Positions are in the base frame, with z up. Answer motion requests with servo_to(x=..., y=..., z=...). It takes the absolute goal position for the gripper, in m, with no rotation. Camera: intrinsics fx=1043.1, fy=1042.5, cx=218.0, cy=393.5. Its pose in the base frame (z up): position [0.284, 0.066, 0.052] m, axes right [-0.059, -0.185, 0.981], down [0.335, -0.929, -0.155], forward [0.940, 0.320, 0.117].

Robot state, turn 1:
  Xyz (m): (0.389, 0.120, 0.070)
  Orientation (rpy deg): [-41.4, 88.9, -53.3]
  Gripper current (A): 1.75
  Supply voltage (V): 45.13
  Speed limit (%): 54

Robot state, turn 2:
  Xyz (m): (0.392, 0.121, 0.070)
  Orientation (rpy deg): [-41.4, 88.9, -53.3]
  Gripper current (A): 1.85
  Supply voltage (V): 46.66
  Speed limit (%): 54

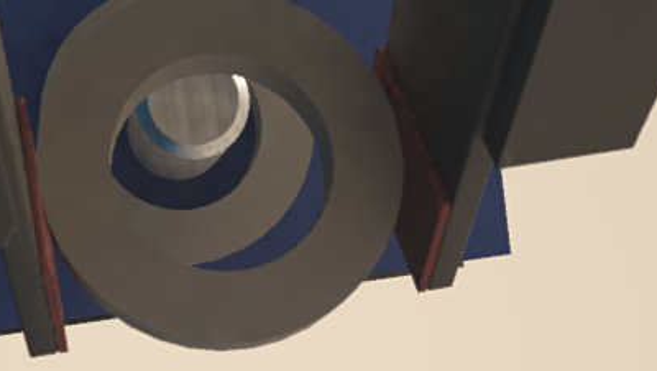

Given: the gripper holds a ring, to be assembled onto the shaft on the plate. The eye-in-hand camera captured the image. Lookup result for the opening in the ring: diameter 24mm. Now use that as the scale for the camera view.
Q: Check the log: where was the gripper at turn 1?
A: (0.389, 0.120, 0.070)
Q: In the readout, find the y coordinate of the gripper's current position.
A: 0.121 m
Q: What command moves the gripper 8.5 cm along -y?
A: servo_to(x=0.392, y=0.036, z=0.070)
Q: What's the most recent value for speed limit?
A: 54%
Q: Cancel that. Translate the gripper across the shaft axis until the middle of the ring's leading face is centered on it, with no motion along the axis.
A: servo_to(x=0.387, y=0.131, z=0.071)
